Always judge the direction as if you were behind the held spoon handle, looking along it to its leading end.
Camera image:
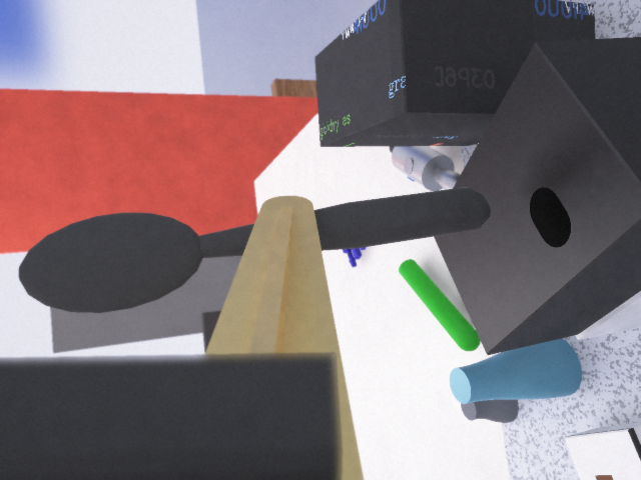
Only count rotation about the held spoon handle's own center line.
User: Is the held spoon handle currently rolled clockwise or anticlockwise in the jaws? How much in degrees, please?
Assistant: 28° clockwise
